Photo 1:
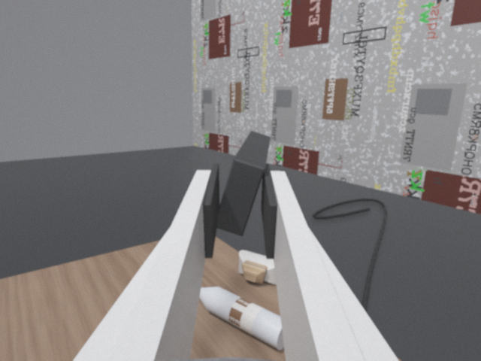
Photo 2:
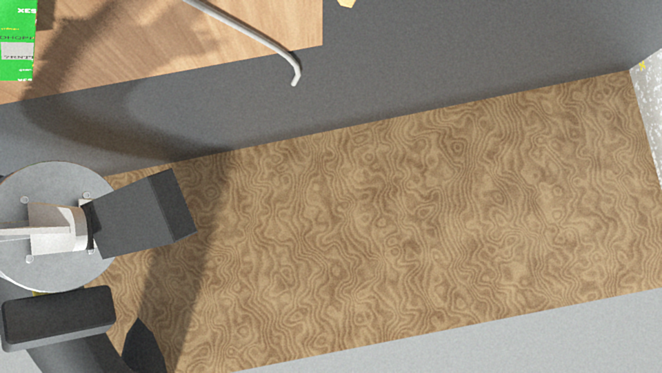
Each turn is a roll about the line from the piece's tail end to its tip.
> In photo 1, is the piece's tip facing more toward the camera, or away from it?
away

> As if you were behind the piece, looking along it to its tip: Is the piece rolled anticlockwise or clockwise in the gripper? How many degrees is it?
clockwise, 15.9°
